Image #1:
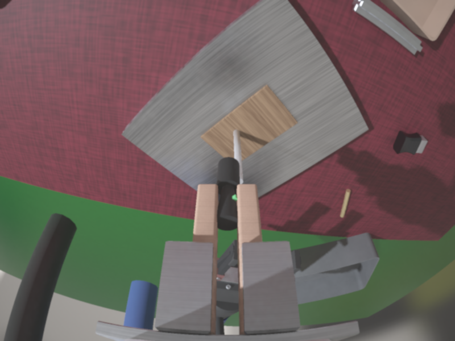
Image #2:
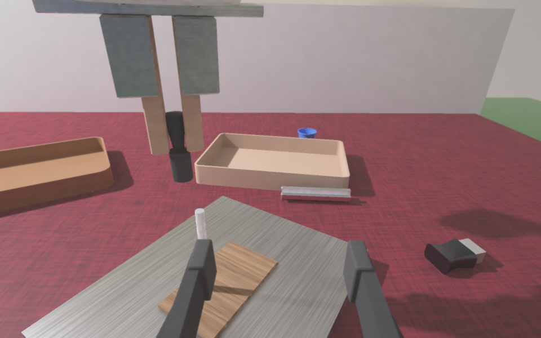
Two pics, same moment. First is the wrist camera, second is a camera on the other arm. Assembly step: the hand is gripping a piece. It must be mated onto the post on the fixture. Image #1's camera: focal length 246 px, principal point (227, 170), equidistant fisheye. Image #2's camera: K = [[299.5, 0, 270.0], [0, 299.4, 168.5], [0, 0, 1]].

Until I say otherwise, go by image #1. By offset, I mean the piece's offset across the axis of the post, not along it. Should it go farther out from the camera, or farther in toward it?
Farther out from the camera, 26.0 mm.
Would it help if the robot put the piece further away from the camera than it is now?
Yes
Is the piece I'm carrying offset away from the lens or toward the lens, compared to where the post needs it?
It's offset toward the lens.
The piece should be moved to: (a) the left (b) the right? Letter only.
b
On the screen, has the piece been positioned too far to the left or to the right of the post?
It has been positioned too far to the left.
